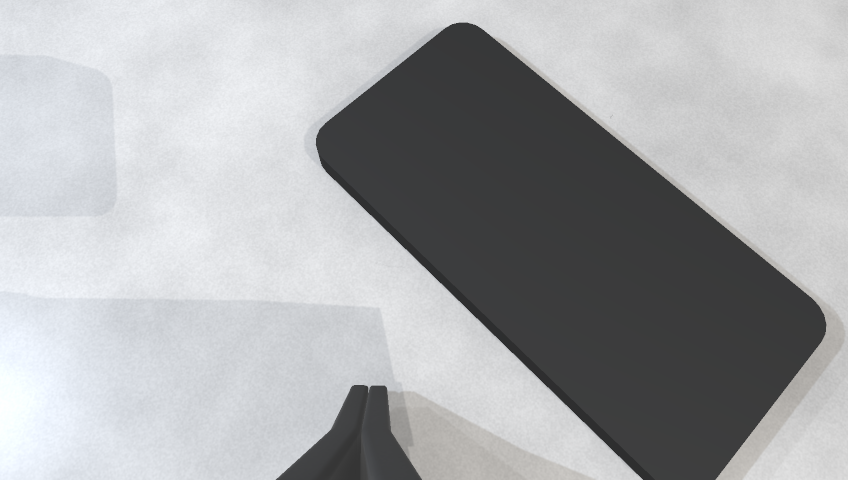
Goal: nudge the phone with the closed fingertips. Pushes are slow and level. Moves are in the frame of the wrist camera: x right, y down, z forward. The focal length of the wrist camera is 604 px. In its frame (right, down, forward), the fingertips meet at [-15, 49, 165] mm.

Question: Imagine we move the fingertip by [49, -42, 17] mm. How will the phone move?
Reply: It slides along with almost no turn.

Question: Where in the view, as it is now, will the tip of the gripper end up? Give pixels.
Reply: [534, 262]

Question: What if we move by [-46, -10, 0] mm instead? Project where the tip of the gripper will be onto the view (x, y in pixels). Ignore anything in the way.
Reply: [202, 383]
